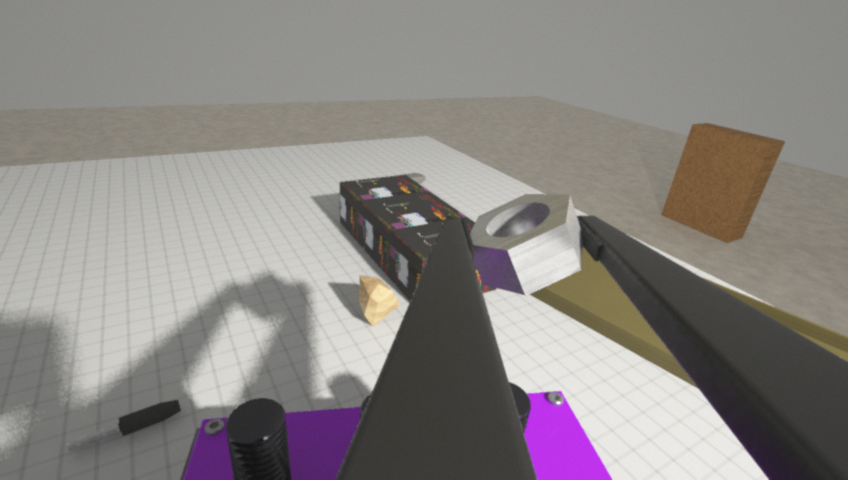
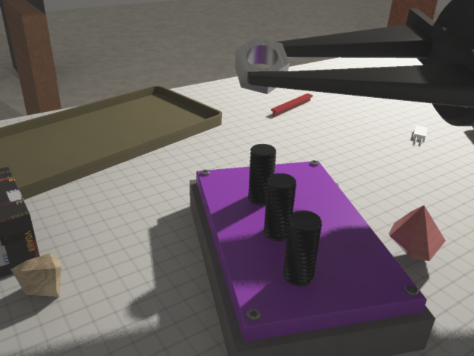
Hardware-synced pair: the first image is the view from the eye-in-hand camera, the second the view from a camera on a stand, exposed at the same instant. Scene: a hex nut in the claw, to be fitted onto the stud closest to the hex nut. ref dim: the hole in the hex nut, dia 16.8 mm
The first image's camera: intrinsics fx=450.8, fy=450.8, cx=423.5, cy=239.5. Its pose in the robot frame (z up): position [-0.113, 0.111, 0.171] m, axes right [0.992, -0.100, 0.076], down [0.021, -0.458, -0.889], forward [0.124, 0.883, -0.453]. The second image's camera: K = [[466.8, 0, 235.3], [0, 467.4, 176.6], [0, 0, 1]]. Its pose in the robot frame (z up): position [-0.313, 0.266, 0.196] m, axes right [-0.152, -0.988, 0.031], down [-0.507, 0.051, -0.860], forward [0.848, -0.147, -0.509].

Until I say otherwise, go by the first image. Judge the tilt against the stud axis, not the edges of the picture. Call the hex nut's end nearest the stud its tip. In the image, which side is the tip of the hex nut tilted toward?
Right
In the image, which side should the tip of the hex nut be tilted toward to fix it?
Left
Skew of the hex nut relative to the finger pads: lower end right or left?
right
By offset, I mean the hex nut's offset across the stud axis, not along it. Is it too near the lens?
No
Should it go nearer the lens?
Yes
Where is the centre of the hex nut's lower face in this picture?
[533, 262]
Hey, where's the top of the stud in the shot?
[505, 397]
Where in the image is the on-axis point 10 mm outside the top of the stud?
[511, 373]
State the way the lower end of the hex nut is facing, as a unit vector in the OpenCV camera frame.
[0.40, 0.83, 0.39]
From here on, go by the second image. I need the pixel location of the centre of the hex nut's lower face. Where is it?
[260, 74]
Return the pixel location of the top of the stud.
[263, 149]
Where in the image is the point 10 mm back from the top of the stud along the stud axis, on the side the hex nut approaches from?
[264, 133]
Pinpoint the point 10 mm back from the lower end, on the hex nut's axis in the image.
[261, 61]
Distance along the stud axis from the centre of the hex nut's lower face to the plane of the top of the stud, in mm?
45.4 mm
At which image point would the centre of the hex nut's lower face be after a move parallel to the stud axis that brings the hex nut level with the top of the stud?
[256, 148]
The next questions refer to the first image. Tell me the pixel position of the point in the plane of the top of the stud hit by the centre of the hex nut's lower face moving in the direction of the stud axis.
[506, 387]
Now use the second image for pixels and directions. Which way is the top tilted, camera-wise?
Toward the camera.
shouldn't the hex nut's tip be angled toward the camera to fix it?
yes
